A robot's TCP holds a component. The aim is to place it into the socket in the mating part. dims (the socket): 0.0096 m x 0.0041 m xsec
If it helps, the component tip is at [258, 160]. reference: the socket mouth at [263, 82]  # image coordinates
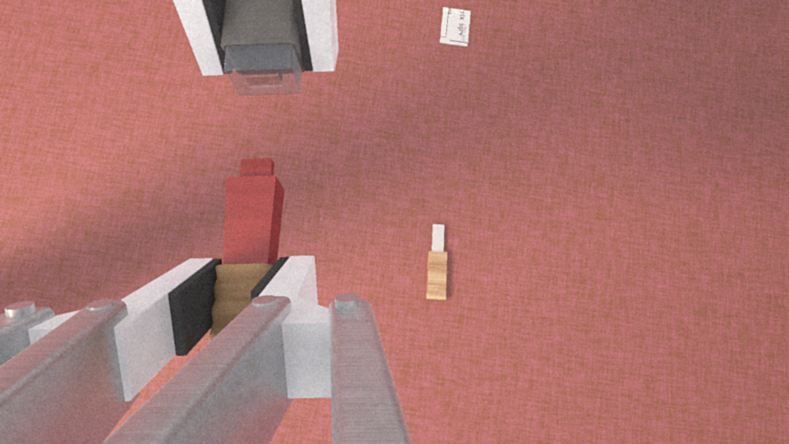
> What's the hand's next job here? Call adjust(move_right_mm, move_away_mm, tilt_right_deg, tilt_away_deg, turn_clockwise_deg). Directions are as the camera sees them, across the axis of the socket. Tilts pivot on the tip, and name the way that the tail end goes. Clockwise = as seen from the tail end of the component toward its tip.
adjust(0.0, 0.0, 0, 0, 0)
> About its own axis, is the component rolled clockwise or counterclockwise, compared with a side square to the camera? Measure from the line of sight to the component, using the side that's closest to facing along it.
Counterclockwise
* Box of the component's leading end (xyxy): [242, 157, 273, 163]
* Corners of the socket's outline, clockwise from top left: [244, 79], [278, 78], [281, 86], [249, 87]
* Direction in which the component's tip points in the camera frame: [-0.02, -0.95, 0.31]
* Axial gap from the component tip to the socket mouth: 0.0246 m
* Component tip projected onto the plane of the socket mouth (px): [263, 82]
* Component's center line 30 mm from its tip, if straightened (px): [250, 267]
